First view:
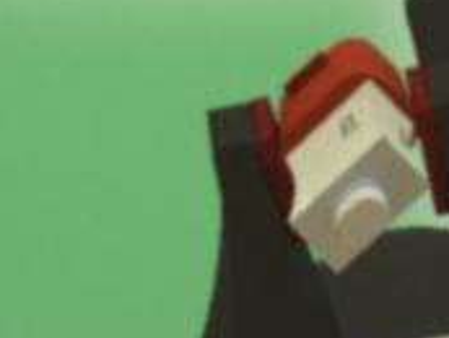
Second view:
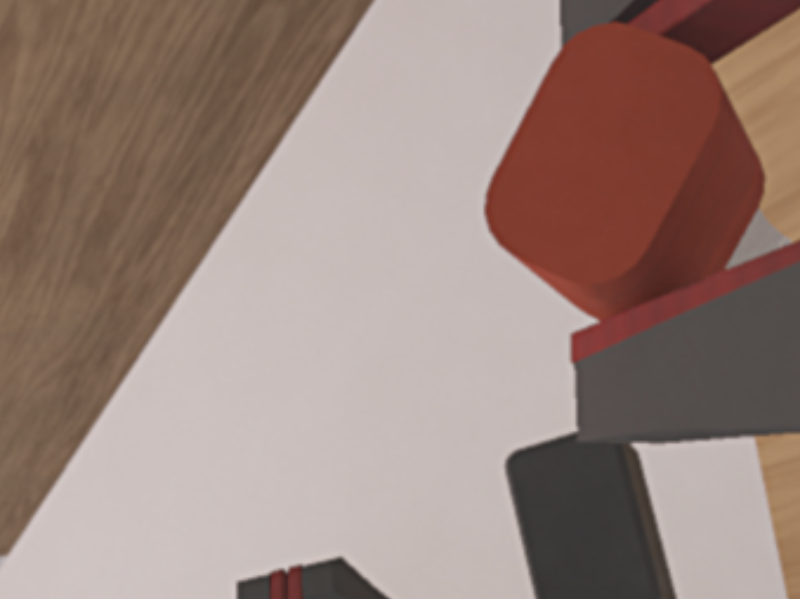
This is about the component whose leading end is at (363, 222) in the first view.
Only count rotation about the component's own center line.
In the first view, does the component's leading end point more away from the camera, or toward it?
Toward

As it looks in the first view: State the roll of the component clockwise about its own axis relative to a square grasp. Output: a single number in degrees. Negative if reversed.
-32

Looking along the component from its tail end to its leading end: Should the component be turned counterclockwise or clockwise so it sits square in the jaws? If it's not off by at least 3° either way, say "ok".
Counterclockwise
